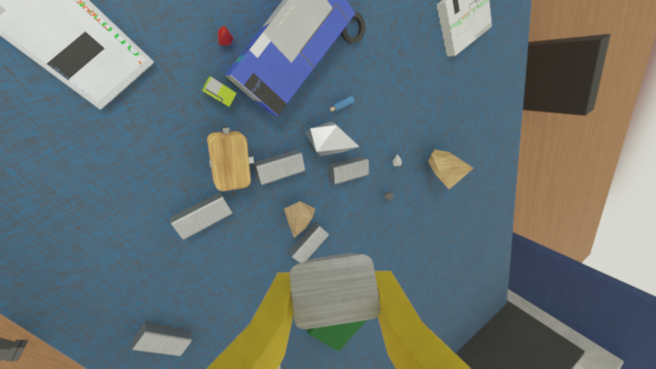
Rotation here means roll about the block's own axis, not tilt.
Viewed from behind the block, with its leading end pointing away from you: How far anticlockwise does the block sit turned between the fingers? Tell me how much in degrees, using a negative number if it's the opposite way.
7
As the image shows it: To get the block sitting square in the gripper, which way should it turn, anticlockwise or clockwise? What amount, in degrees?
clockwise, 7°
